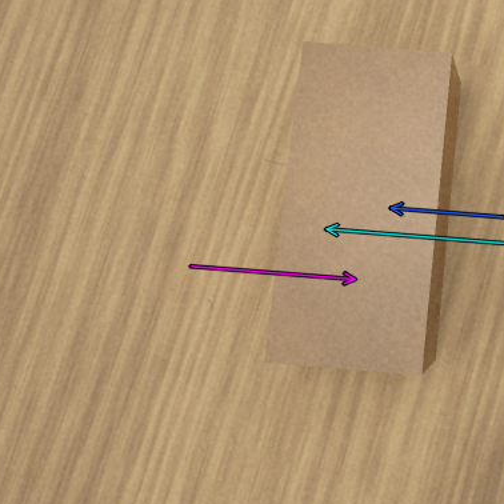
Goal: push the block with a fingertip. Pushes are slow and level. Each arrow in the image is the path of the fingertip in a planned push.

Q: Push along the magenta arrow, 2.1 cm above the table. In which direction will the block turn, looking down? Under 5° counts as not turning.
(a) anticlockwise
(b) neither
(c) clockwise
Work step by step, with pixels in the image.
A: The push goes from [190, 266] to [355, 279].
In the image, it goes mostly right.
The center of mass is at [372, 208]. Projected to the push's height, it's at [366, 206].
The push's line passes below the center of mass.
Pushing right, below the center of mass, turns it counterclockwise.
Answer: a
